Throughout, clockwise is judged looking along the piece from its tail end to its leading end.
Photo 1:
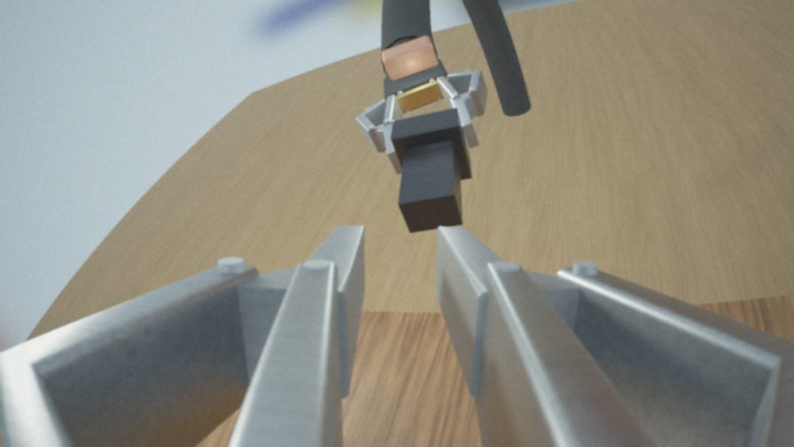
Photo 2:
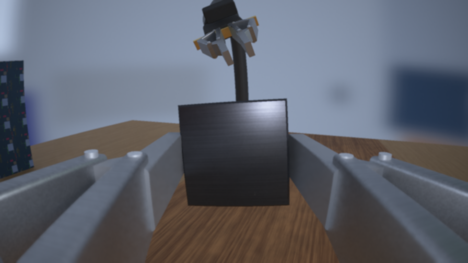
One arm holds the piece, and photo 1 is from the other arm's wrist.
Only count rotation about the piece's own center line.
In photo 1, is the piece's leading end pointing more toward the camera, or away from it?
toward
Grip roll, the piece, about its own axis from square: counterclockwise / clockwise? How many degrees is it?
counterclockwise, 4.5 degrees
